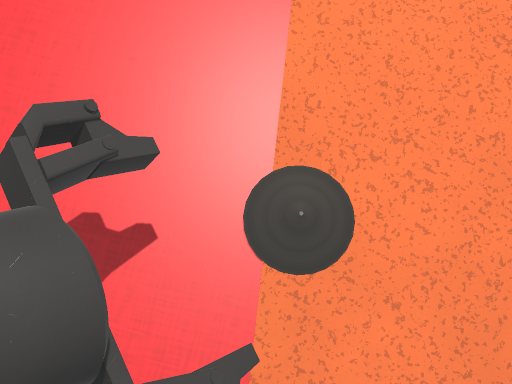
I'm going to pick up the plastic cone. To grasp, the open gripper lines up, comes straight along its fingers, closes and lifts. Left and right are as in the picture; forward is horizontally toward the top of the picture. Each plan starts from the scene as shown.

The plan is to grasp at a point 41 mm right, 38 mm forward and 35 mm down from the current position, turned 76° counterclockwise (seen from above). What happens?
The fingers miss it, and close on air.

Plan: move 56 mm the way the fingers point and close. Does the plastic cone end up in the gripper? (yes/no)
no
